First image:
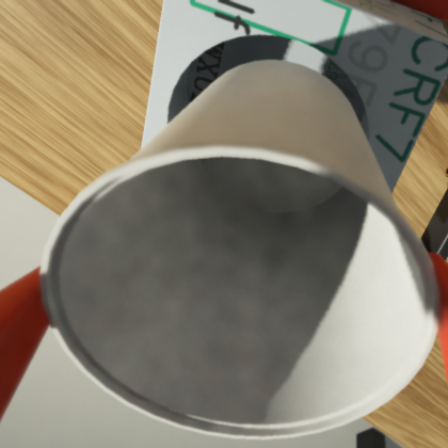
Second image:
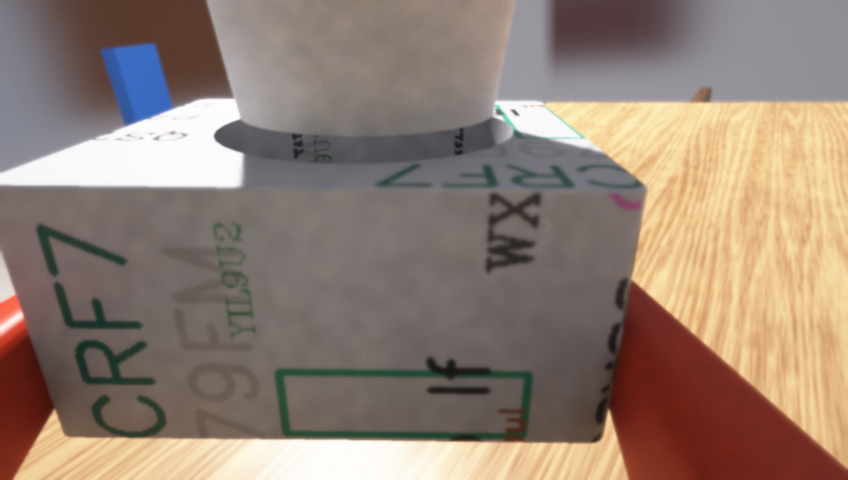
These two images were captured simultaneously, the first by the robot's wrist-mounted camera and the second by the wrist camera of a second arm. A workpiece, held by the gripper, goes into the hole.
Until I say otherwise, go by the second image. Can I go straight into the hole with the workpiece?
Yes. It's lined up and straight, so guide it straight in.
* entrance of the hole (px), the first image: (269, 137)
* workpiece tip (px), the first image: (277, 143)
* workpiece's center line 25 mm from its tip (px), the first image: (269, 186)
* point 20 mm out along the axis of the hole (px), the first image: (262, 170)
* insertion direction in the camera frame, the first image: [-0.02, -0.61, 0.79]
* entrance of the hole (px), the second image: (367, 126)
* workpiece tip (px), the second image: (369, 110)
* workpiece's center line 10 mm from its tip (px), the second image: (367, 57)
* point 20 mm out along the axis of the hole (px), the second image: (363, 22)
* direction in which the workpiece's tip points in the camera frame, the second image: [0.00, 0.92, 0.39]
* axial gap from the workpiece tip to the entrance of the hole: 4 mm
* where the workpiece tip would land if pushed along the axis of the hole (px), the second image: (369, 128)
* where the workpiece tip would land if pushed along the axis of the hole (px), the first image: (278, 138)
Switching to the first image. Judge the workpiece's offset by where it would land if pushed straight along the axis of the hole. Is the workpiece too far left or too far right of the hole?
right
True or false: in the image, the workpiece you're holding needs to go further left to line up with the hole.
True
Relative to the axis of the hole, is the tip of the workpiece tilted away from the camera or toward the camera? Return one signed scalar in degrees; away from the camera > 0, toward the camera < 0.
0
